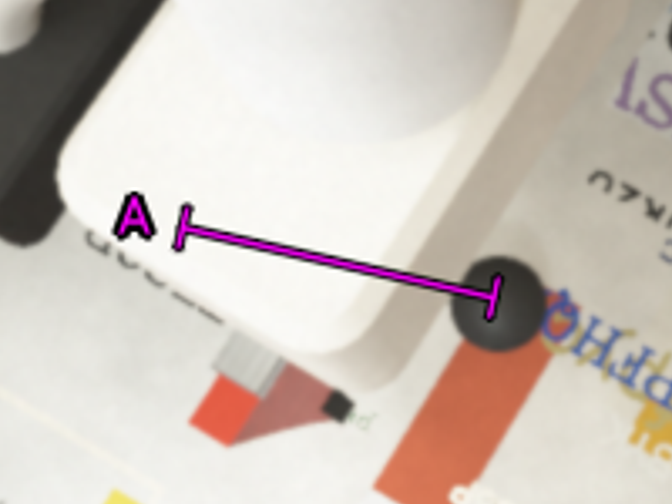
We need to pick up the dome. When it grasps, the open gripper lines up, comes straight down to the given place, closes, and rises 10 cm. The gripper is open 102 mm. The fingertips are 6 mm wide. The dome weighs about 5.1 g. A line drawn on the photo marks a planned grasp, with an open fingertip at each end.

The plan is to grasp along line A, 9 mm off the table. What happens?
A finger hits the dome on the way in.
